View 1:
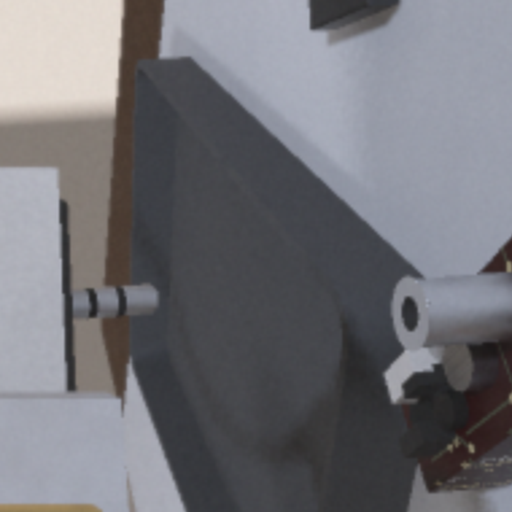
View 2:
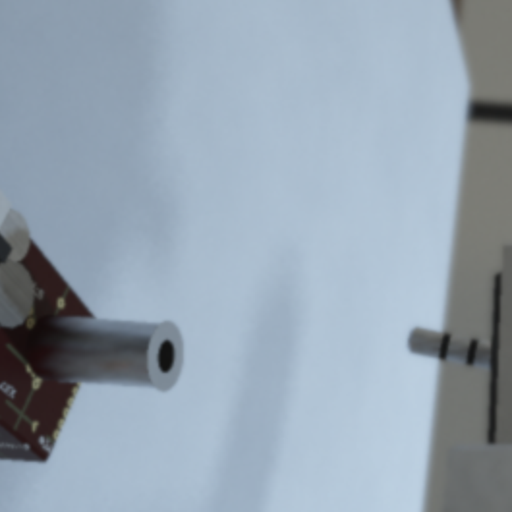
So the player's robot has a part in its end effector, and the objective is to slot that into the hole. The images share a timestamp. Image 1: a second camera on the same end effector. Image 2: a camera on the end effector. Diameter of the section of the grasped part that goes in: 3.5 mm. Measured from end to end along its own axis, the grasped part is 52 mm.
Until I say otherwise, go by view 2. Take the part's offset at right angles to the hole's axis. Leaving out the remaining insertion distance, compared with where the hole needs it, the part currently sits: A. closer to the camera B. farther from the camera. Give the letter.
B

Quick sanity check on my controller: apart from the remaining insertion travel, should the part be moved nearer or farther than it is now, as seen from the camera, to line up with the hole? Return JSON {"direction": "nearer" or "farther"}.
{"direction": "nearer"}

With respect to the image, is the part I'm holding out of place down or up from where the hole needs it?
up

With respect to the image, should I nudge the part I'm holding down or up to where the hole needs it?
down

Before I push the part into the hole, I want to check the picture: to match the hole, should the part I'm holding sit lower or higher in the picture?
lower

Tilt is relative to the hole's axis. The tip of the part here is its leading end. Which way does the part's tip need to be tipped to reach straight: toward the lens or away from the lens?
Away from the lens, by 5°.

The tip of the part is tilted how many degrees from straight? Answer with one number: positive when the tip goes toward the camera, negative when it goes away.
+5°

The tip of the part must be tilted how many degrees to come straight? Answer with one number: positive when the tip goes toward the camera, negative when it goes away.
-5°

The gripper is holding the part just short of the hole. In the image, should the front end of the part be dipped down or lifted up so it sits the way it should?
down
